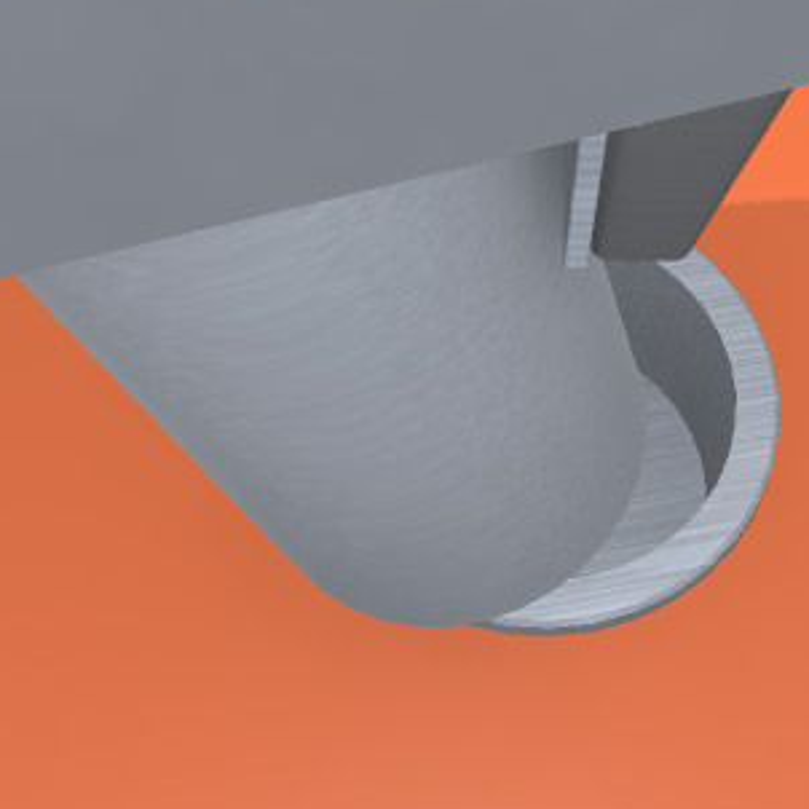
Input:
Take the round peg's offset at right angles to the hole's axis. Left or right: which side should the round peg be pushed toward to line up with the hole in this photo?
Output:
right
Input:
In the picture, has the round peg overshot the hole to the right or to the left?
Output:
It has overshot to the left.
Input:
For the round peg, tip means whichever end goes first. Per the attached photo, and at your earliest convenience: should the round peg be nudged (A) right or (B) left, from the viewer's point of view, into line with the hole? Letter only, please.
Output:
A
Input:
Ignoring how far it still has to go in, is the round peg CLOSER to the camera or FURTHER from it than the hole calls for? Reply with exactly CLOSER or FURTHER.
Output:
CLOSER
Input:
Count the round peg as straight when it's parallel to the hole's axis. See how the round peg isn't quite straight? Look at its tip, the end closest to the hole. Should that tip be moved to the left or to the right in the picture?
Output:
Left
